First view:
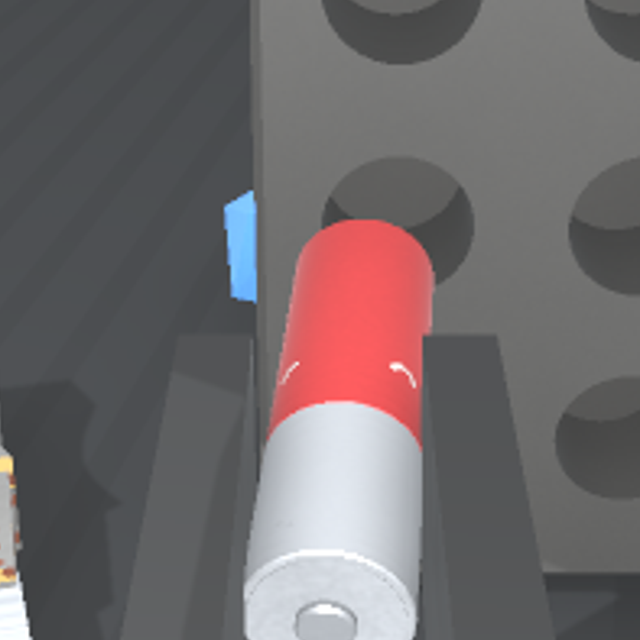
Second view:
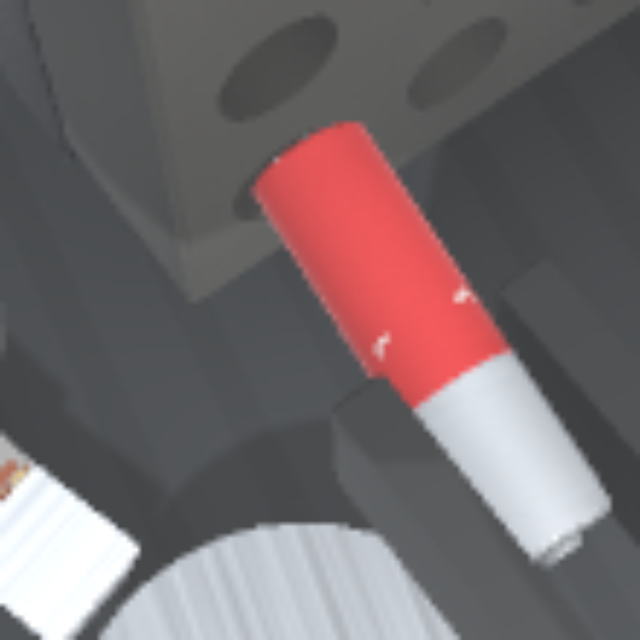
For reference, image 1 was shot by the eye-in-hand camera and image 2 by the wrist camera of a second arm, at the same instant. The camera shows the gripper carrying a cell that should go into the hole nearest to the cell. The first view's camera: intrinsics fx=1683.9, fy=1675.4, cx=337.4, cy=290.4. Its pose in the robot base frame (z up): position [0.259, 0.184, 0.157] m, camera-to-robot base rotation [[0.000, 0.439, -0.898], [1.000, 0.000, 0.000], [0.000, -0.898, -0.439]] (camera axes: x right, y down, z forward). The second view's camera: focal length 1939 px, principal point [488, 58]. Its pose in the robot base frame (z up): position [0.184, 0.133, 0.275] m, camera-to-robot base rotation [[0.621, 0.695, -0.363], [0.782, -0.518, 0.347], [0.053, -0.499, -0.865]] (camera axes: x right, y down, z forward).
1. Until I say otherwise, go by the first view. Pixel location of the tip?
[364, 275]
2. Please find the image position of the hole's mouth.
[397, 227]
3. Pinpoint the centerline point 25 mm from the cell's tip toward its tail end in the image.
[348, 424]
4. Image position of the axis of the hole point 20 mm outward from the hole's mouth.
[404, 309]
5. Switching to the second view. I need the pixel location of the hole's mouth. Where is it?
[278, 69]
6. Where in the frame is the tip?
[306, 156]
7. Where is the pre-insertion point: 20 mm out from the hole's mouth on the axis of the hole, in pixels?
[384, 196]
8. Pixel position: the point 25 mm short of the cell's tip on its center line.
[428, 344]
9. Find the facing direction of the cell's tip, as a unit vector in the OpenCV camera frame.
[-0.55, -0.79, 0.26]
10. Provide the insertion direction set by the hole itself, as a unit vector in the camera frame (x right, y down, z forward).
[-0.62, -0.69, 0.36]
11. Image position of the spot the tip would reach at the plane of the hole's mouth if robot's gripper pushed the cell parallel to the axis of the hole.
[251, 89]
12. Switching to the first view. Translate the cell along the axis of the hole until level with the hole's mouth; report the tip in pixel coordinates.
[363, 233]
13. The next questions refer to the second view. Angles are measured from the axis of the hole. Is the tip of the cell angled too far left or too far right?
Too far right
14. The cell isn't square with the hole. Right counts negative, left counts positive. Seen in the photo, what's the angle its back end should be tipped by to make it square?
-6.3°
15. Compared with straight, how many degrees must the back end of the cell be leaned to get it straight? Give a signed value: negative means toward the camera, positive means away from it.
-6.5°
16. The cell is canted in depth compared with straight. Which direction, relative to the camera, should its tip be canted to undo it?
Away from the camera
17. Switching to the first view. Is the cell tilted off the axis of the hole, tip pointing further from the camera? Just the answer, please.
No
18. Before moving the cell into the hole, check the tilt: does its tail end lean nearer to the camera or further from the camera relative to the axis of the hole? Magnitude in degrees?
7.7° further
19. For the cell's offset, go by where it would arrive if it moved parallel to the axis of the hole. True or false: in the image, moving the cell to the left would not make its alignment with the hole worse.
False
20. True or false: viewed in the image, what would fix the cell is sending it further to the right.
True
